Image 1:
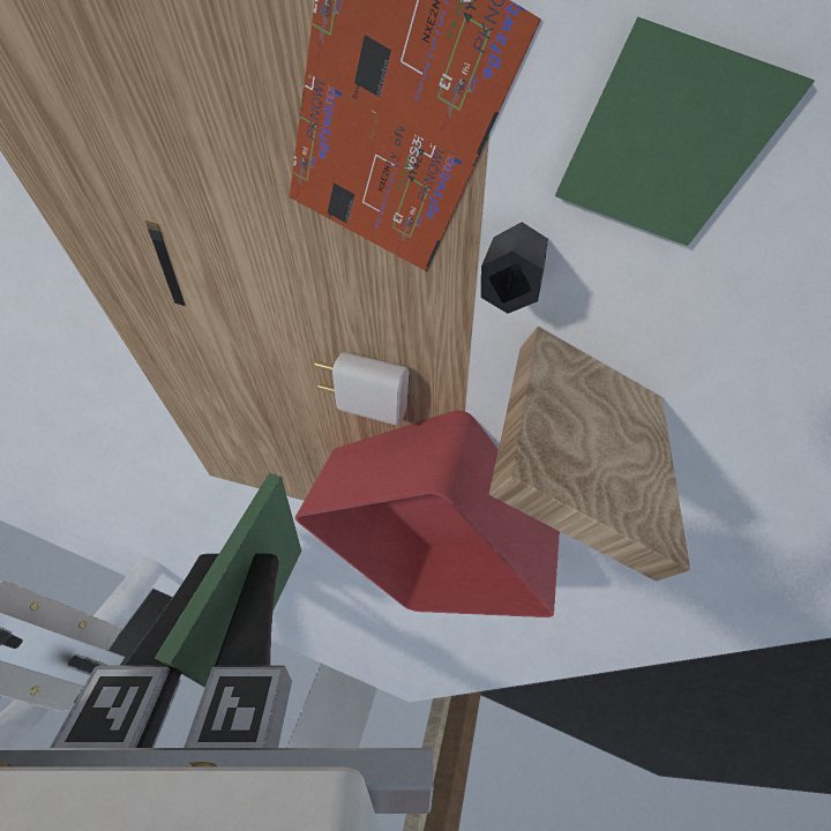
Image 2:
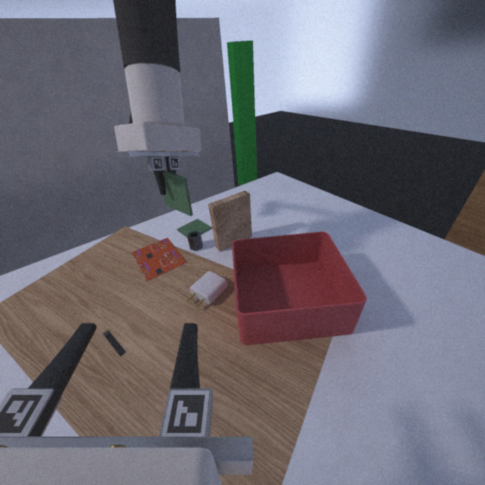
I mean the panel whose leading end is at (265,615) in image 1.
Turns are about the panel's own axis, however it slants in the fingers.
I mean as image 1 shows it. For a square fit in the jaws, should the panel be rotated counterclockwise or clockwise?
Counterclockwise

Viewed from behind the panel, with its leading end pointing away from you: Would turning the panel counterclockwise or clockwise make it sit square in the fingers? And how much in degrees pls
Counterclockwise, 15 degrees

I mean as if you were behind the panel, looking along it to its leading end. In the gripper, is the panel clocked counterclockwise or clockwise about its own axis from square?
Clockwise

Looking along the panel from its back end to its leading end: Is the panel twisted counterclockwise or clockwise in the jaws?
Clockwise
